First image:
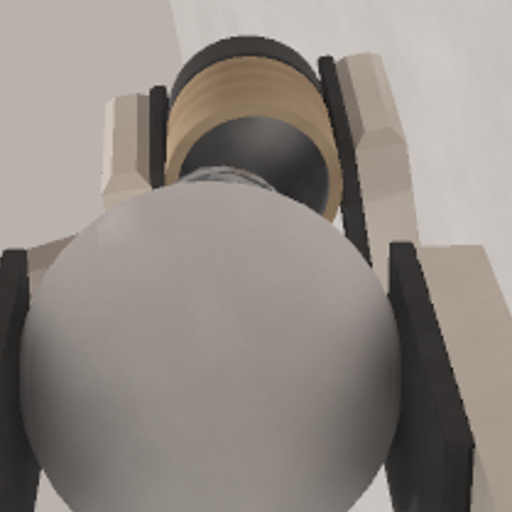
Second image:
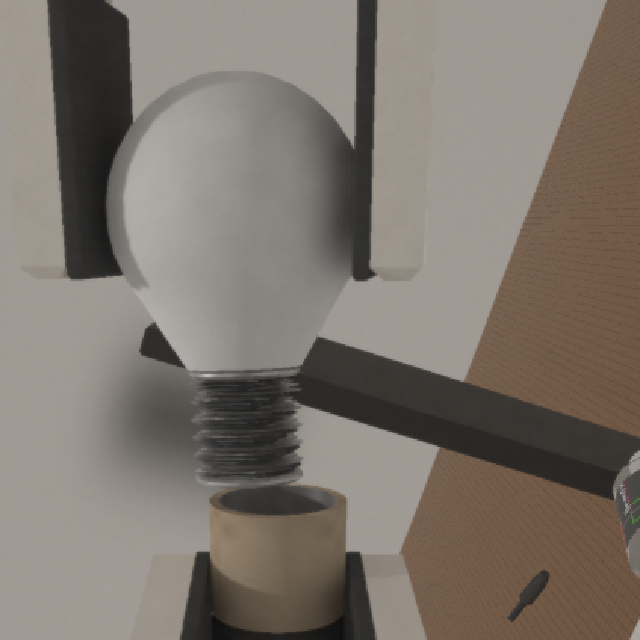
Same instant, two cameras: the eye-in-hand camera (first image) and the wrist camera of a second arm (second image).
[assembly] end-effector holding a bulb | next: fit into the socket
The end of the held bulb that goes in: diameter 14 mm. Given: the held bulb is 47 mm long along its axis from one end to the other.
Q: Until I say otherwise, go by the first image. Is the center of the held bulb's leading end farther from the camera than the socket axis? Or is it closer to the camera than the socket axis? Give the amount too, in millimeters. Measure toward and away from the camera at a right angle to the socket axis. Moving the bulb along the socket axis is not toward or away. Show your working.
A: The first image: leading end at (223, 228), socket at (253, 187)
The second image: leading end at (249, 479), socket at (278, 499)
Let g be the gap along the axis, d the offset away from the first image's camera, and s the offset to the right in the first image
s ≈ -3.3 mm
In the first image it looks 3.8 mm out along the axis: 0.39 g + 0.92 d + 0.03 s = 3.8
In the second image it looks 2.5 mm out along the axis: 0.97 g - 0.25 d - 0.03 s = 2.5
Solving: g = 3.2 mm, d = 2.9 mm
Final answer: farther, 2.9 mm
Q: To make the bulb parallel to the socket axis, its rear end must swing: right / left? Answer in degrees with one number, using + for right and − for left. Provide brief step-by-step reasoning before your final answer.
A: Leading end at (223, 228)
30 mm back along its center line: (211, 362)
If it were straight, that would be at (229, 382)
The difference has a component of 16.9 px left
At about 12.33 px/mm, that's 16.9 / 12.33 = 1.4 mm
Its rear end leans asin(1.4 / 30) = 3° that way, so its leading end points right
Final answer: 3
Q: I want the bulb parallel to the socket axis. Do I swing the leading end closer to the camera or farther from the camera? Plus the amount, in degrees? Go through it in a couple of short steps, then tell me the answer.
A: Leading end at (223, 228)
30 mm back along its center line: (211, 362)
If it were straight, that would be at (229, 382)
The difference has a component of 20.3 px closer to the camera
At about 10.74 px/mm, that's 20.3 / 10.74 = 1.9 mm
Its rear end leans asin(1.9 / 30) = 4° that way, so its leading end points farther from the camera
Final answer: closer, 4°
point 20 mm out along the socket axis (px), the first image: (261, 276)
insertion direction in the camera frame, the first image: [0.00, -0.40, 0.92]
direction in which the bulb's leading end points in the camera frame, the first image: [0.05, -0.35, 0.94]
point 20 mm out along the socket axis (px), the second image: (278, 343)
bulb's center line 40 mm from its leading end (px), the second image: (234, 141)
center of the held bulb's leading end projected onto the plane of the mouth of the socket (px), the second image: (249, 504)
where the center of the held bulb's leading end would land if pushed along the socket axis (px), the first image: (222, 215)
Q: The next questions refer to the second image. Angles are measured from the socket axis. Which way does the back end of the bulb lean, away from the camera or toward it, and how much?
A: Away from the camera, 4 degrees.
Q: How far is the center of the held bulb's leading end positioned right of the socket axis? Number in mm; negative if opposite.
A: -3.7
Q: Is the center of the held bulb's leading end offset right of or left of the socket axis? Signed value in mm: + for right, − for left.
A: -3.7
